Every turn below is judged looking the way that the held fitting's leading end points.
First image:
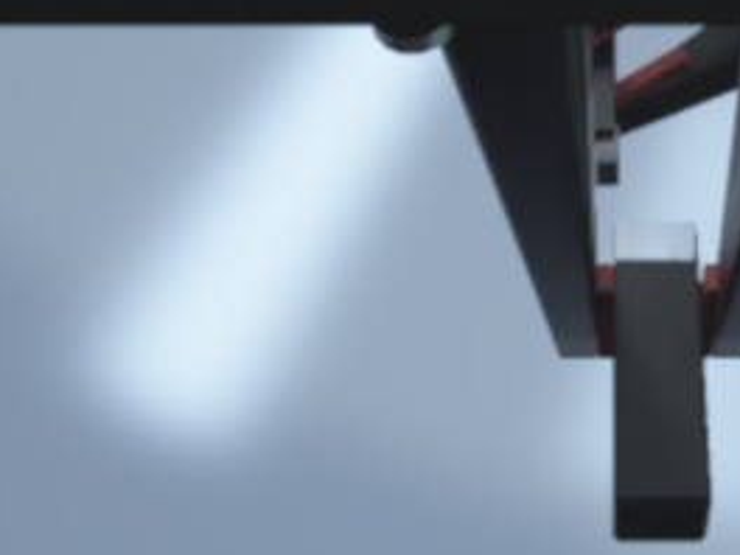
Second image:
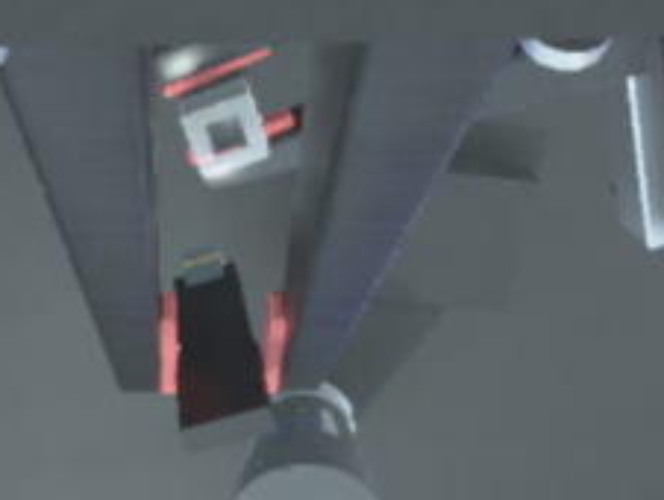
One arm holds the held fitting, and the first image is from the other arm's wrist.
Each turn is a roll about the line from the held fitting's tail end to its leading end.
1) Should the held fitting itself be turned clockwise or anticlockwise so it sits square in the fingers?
clockwise

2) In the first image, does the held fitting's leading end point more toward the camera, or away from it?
toward
